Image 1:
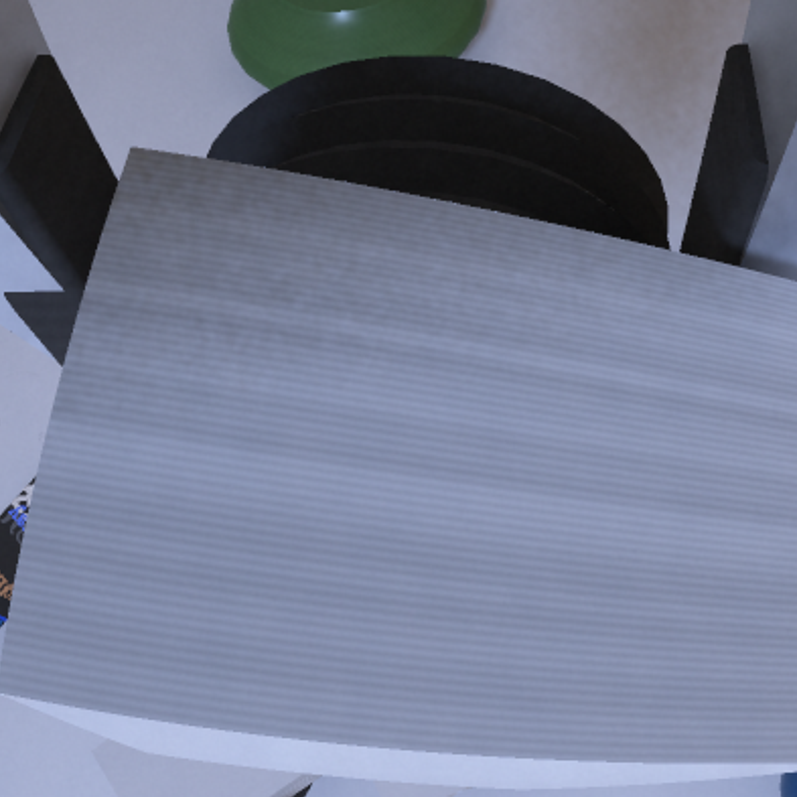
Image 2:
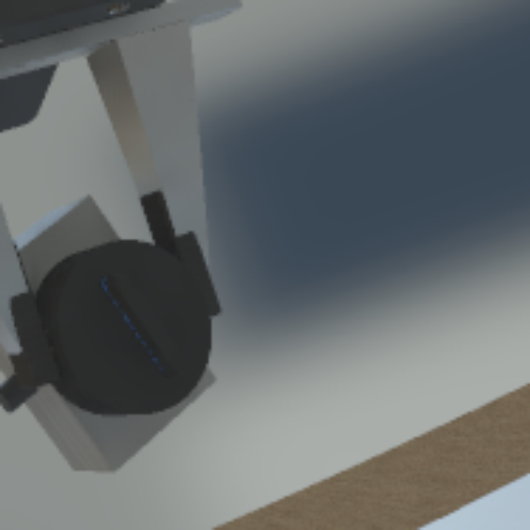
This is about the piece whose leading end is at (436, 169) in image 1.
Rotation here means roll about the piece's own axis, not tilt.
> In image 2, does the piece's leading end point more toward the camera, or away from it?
Toward
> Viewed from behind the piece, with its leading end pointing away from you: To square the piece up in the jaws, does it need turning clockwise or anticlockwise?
Anticlockwise
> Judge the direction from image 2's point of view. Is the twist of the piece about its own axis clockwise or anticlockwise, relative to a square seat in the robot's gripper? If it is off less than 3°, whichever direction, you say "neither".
Anticlockwise
